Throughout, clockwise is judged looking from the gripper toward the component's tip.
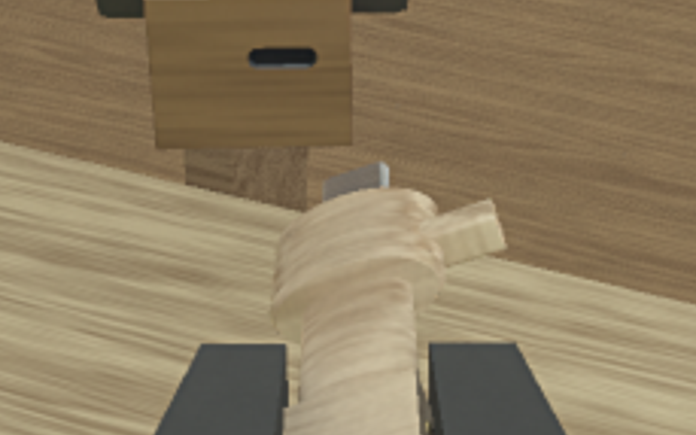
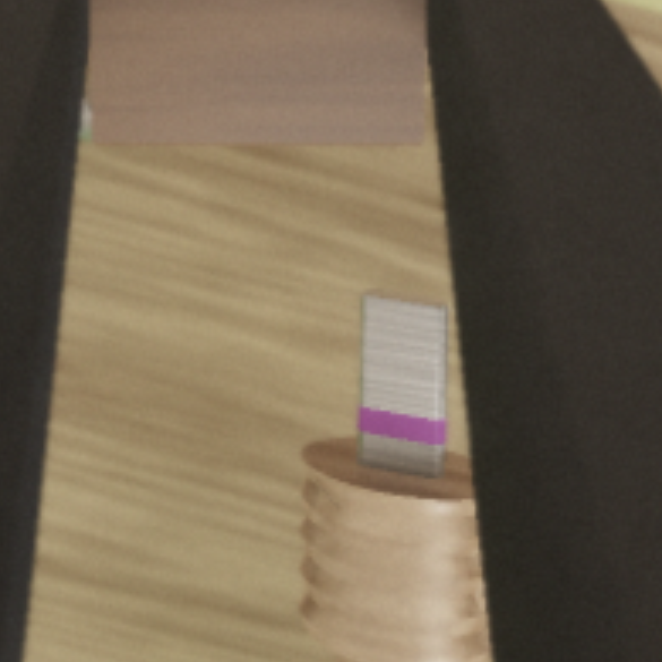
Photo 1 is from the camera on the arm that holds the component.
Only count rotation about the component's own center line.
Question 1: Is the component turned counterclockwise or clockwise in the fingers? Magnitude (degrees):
19° counterclockwise
